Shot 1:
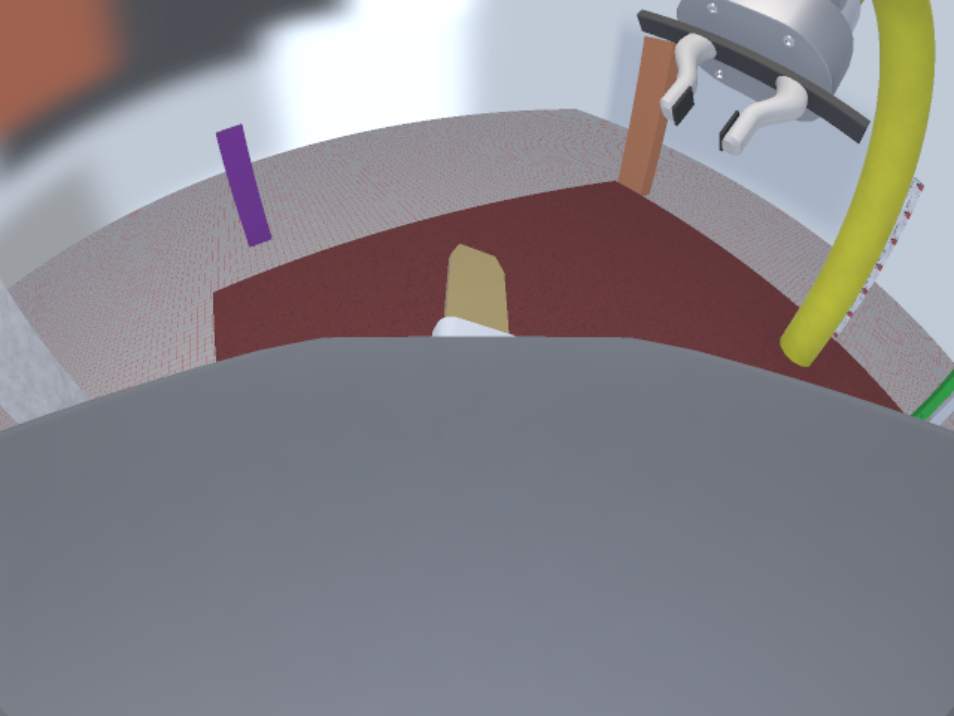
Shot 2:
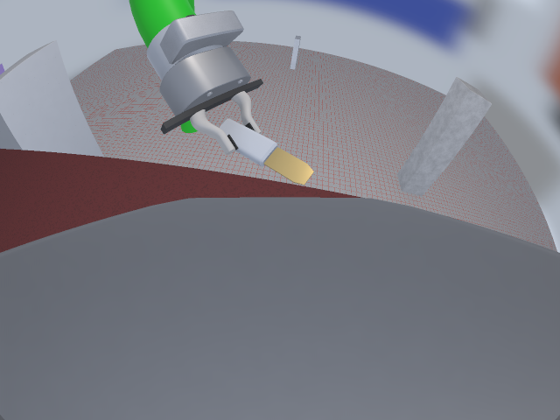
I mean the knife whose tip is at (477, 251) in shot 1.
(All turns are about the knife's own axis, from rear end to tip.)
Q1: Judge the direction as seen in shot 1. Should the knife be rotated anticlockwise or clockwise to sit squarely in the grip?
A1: Anticlockwise

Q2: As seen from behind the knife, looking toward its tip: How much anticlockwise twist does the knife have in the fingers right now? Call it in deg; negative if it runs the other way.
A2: -24
